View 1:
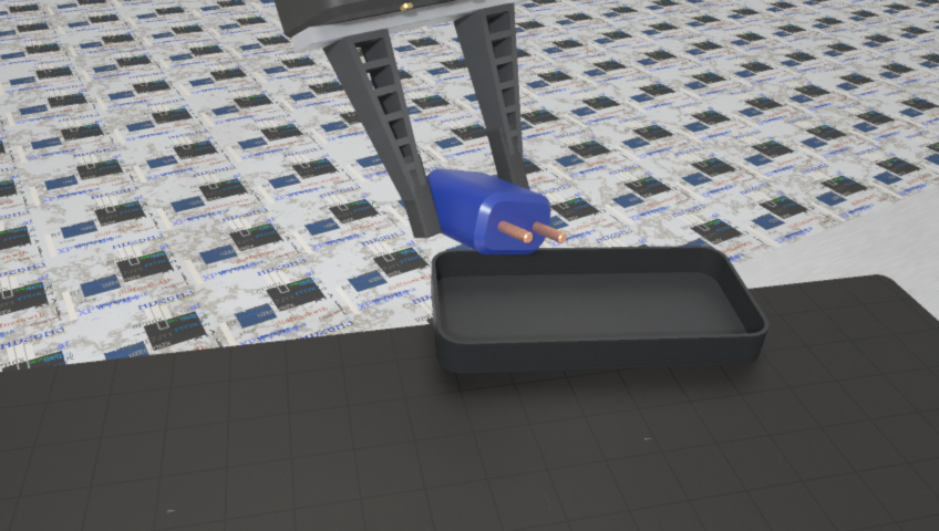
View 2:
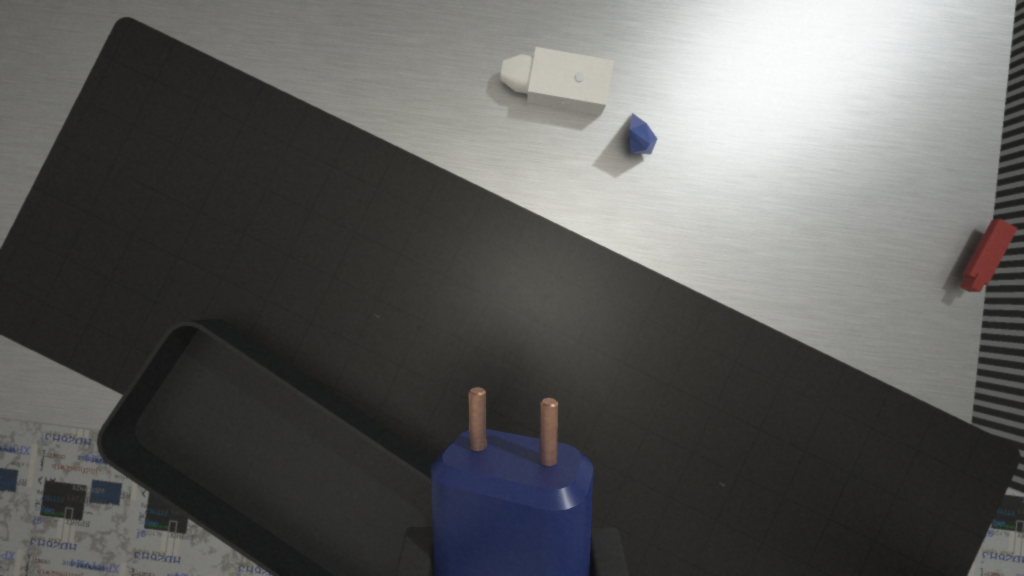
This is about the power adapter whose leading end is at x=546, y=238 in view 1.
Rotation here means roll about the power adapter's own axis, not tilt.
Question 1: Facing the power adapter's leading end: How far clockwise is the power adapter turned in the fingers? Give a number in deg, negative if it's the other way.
20
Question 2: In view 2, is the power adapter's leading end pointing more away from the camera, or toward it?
Toward
